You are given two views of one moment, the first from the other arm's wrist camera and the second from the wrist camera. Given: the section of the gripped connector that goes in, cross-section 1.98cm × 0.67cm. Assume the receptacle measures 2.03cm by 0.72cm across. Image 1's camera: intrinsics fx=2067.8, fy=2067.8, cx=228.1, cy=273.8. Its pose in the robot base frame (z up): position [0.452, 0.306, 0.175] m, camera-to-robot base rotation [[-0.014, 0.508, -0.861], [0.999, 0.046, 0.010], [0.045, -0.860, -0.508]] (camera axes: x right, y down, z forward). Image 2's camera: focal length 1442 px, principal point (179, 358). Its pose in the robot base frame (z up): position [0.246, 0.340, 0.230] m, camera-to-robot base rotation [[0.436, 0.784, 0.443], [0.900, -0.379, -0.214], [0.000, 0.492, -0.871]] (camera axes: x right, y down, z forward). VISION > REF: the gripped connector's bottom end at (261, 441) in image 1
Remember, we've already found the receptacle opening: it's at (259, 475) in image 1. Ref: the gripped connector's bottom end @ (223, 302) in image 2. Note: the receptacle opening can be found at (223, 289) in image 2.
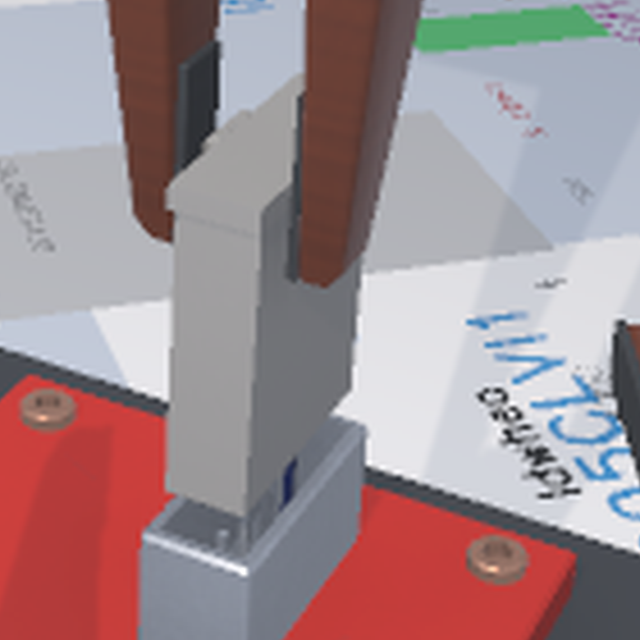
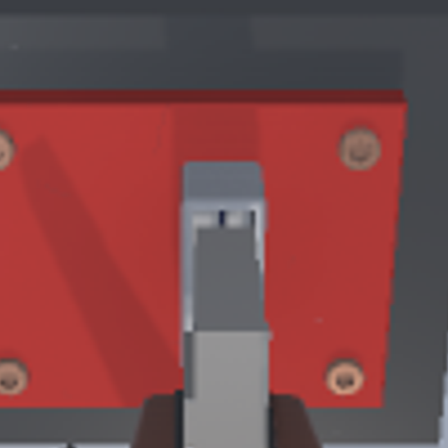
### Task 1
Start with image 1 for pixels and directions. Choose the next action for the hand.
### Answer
It's lined up and straight, so slide it straight in.
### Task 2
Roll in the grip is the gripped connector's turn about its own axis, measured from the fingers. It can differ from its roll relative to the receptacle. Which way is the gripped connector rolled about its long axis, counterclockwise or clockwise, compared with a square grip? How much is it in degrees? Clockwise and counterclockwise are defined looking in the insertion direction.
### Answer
0 degrees
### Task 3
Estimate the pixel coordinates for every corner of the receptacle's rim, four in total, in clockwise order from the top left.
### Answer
(273, 401), (351, 425), (243, 559), (159, 529)
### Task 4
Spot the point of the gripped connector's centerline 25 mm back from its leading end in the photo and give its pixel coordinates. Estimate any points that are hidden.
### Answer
(279, 160)
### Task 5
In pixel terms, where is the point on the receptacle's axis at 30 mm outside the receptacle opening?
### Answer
(281, 140)
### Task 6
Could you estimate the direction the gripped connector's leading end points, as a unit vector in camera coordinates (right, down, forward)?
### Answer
[-0.04, 0.86, 0.51]
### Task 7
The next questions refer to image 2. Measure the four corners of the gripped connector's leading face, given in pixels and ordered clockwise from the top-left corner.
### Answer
(195, 224), (254, 224), (250, 375), (194, 375)
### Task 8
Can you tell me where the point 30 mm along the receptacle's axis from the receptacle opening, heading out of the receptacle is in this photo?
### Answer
(231, 423)
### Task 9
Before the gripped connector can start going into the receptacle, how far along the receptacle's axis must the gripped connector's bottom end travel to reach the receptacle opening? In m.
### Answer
0.0034 m
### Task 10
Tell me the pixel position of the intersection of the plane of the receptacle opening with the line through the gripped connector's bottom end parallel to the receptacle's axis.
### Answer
(223, 289)
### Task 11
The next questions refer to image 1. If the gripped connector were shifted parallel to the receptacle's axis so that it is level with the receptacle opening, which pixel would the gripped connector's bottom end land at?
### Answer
(259, 475)
